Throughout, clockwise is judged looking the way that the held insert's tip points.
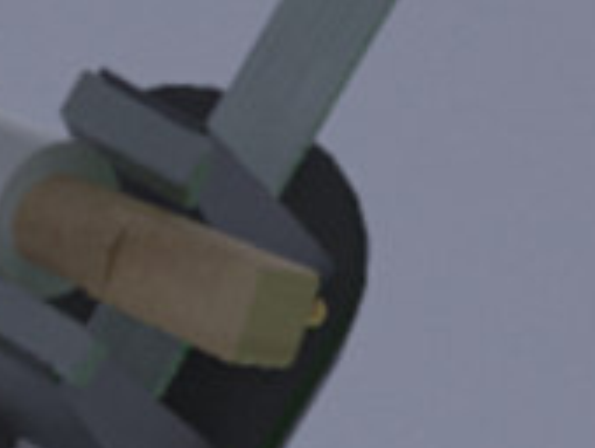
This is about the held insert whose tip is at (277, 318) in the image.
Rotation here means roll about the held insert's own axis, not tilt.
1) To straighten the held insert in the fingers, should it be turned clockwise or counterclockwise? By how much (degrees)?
counterclockwise, 19 deg

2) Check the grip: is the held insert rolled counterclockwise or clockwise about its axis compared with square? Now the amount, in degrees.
clockwise, 19 deg
